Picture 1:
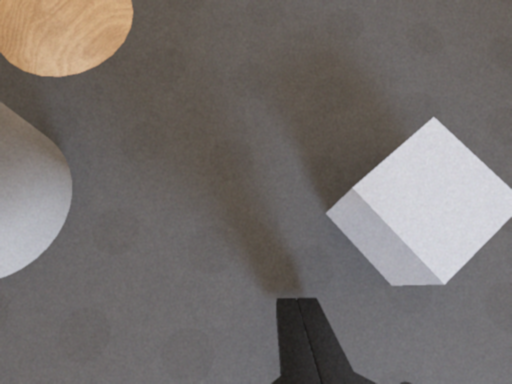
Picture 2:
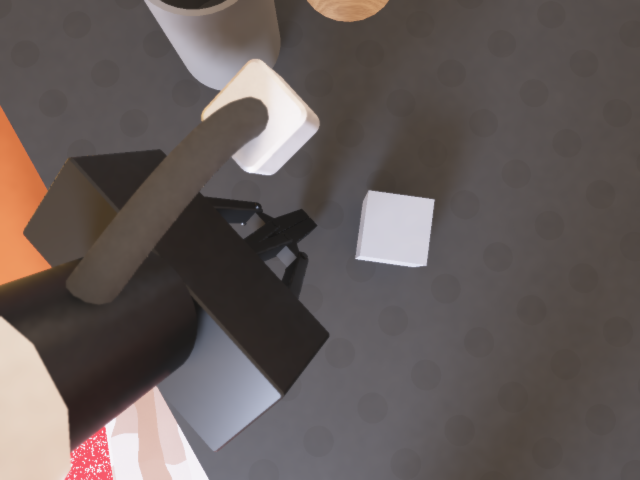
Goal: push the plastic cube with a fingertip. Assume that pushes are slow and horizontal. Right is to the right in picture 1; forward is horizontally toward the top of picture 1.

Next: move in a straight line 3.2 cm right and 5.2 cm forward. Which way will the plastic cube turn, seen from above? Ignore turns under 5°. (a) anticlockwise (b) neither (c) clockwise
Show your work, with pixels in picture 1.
The push goes from (296, 308) to (364, 184).
In picture 1, it goes mostly up.
The center of mass is at (411, 208). Projected to the push's height, it's at (396, 215).
The push's line passes left of the center of mass.
Pushing up, left of the center of mass, turns it clockwise.
Answer: c
